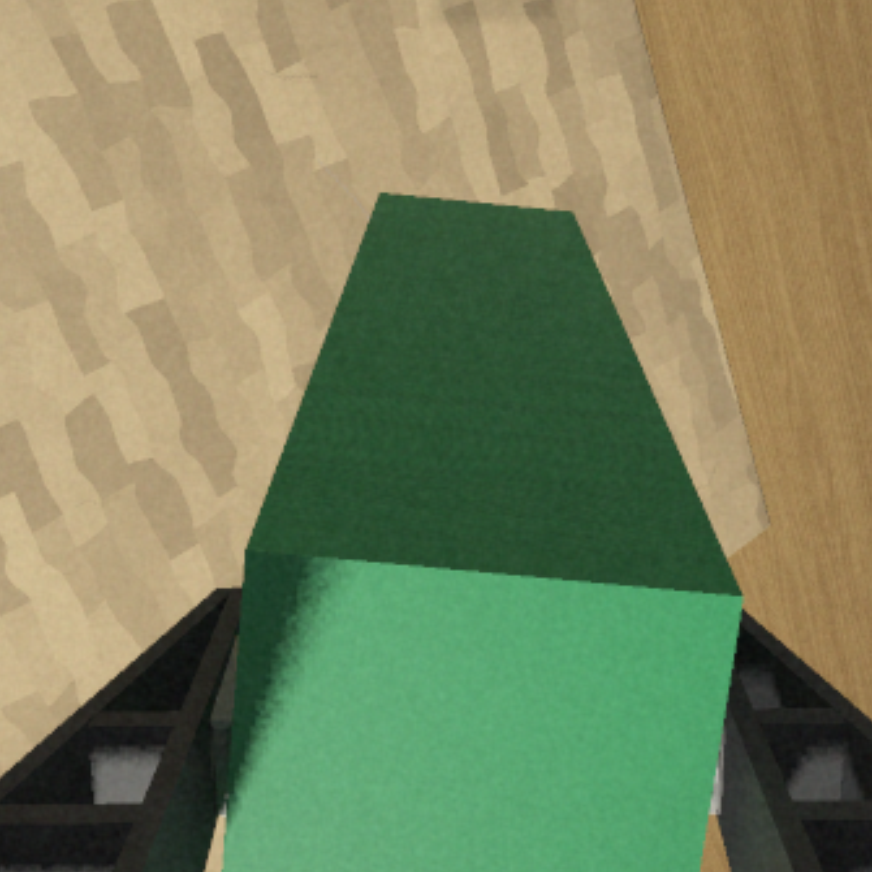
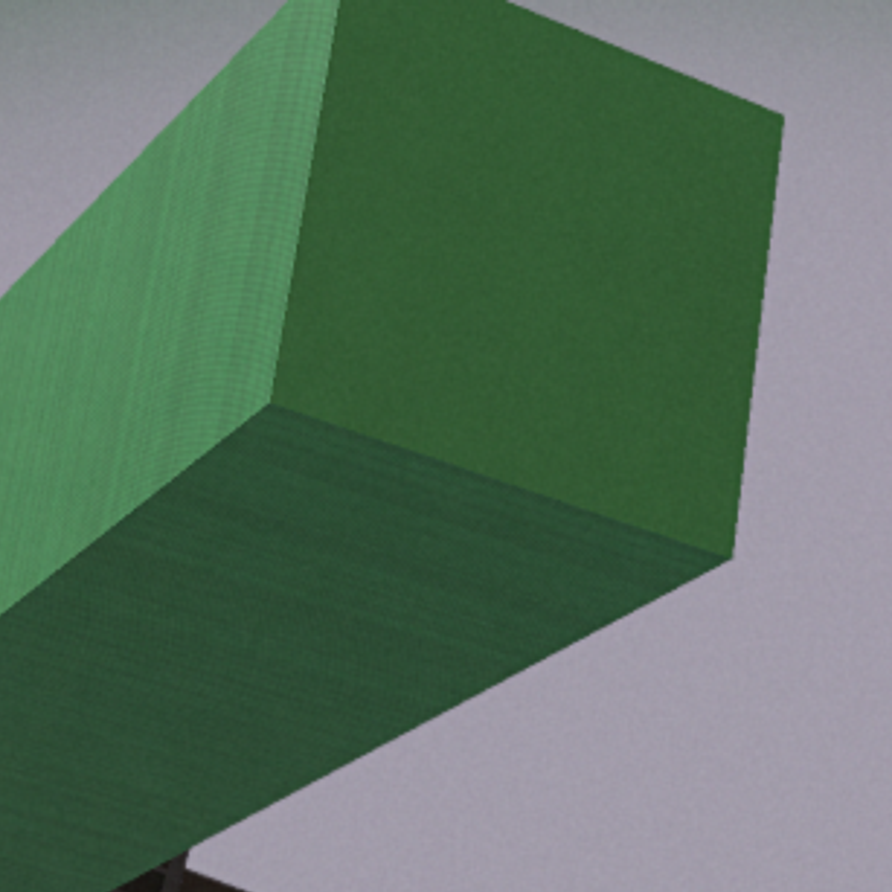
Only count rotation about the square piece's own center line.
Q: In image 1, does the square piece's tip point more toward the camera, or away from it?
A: Away

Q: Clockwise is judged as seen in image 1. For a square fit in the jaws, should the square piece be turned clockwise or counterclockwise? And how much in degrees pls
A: Counterclockwise, 6°

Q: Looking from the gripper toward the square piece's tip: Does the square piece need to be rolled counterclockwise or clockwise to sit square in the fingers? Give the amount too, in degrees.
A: Counterclockwise, 6°
